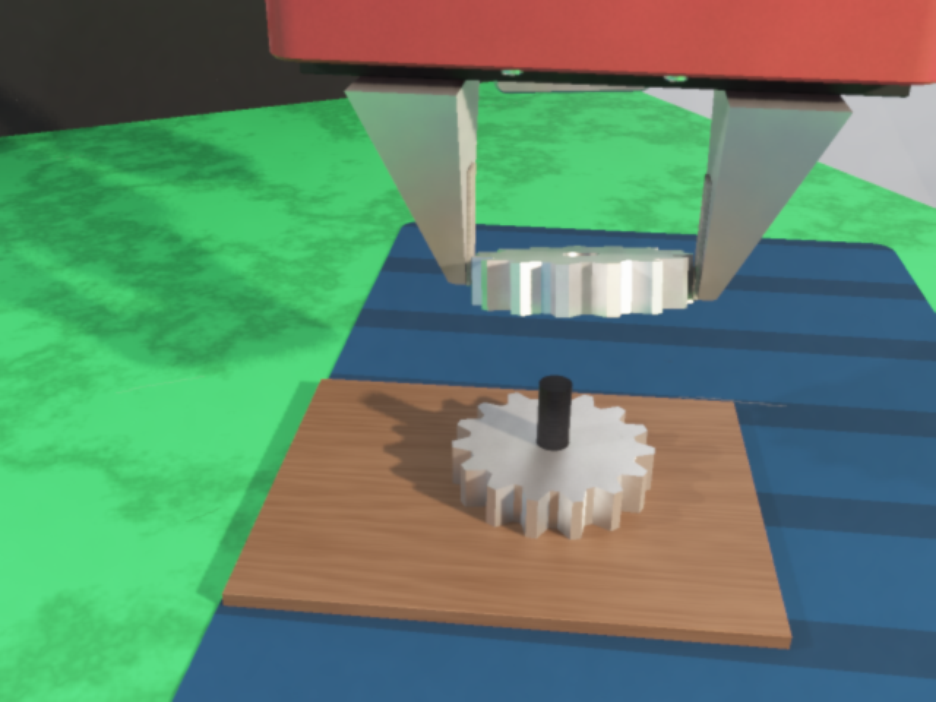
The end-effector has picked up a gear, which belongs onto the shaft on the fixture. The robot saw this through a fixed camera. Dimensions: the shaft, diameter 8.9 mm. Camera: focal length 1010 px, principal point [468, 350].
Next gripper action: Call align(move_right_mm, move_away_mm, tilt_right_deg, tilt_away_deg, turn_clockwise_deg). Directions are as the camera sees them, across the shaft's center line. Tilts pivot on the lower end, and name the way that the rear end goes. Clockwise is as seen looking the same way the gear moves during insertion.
align(-5.1, 0.9, 3, -18, 0)
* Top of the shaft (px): [555, 383]
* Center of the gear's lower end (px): [580, 301]
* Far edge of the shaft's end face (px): [556, 375]
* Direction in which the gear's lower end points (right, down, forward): [0.02, 0.98, 0.18]
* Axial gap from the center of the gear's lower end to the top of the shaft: 24.5 mm
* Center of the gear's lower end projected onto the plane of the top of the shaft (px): [575, 386]
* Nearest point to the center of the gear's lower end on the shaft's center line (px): [560, 298]
